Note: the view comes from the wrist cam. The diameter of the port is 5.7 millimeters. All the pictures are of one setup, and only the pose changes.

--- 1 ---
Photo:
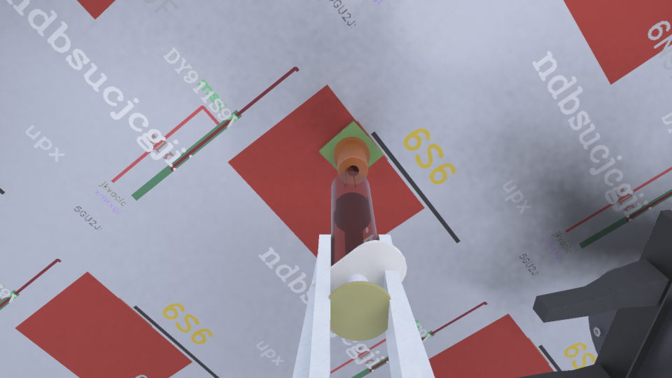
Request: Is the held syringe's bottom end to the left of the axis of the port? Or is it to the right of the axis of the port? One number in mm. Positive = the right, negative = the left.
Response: -2
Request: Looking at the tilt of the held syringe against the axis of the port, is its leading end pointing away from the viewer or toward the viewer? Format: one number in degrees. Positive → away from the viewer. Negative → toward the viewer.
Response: 0
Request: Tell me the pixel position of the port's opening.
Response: (353, 170)
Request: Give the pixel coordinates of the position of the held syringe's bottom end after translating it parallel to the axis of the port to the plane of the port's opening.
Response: (349, 170)
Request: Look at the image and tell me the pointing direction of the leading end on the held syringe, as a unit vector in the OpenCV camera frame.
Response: [0.00, -0.41, 0.91]
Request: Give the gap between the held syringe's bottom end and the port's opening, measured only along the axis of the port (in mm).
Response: 1 mm

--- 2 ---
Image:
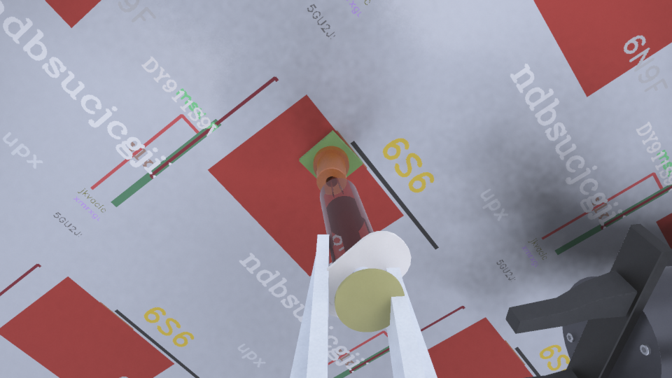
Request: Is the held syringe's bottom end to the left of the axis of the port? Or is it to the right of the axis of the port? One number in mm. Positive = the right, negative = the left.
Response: 1
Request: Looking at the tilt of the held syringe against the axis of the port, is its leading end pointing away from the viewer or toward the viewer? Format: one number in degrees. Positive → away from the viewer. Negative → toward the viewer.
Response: 6
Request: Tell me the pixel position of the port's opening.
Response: (331, 181)
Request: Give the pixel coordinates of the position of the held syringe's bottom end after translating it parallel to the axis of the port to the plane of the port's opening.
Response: (334, 180)
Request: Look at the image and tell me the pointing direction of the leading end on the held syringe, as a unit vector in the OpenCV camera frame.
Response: [-0.10, -0.34, 0.94]
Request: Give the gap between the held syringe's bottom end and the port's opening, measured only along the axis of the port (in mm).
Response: 1 mm

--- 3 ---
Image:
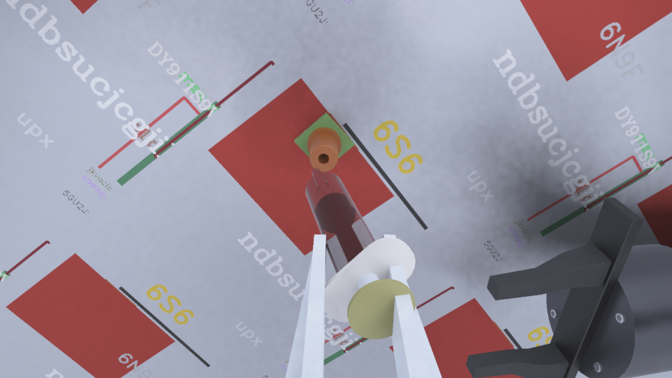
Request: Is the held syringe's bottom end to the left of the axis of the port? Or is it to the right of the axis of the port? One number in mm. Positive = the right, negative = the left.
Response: -3
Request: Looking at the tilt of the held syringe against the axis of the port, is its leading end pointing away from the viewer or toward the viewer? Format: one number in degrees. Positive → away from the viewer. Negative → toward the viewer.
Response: 1
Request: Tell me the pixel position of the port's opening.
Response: (323, 158)
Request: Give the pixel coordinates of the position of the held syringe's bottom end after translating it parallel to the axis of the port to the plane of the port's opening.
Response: (317, 156)
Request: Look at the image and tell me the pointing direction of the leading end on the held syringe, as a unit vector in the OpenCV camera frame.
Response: [-0.21, -0.41, 0.89]
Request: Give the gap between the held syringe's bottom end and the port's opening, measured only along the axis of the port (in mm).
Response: 21 mm

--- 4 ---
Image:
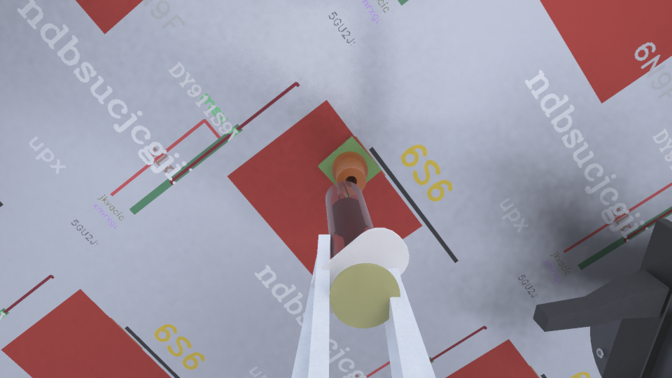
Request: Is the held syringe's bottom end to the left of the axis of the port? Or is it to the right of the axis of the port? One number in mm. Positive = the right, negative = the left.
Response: -5
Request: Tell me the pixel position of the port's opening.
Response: (351, 181)
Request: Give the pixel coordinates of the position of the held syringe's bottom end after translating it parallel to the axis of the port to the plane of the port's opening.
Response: (341, 184)
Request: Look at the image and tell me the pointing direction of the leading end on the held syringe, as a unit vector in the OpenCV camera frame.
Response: [-0.05, -0.31, 0.95]
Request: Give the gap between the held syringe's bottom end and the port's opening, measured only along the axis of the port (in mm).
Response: 1 mm

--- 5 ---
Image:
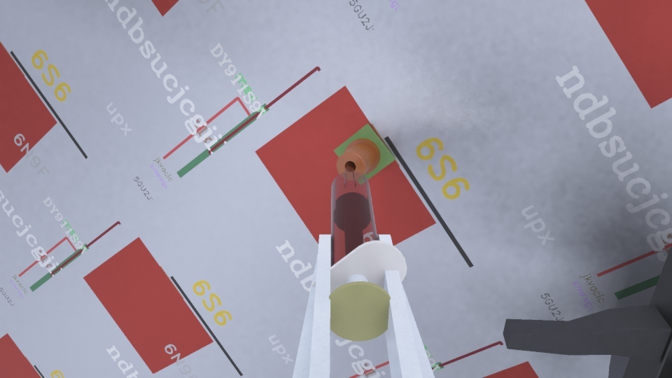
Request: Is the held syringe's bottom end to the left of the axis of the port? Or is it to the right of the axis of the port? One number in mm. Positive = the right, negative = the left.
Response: 1
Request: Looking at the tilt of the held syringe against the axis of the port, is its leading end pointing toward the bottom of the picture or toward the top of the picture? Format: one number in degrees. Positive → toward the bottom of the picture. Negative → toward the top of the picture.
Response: -7
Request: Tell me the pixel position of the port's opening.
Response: (350, 166)
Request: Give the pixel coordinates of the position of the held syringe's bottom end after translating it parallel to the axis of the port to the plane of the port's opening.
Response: (353, 167)
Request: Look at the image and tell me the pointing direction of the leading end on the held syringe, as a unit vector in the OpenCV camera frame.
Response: [0.00, -0.42, 0.91]
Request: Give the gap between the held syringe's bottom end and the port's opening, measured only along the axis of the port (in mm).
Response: 6 mm
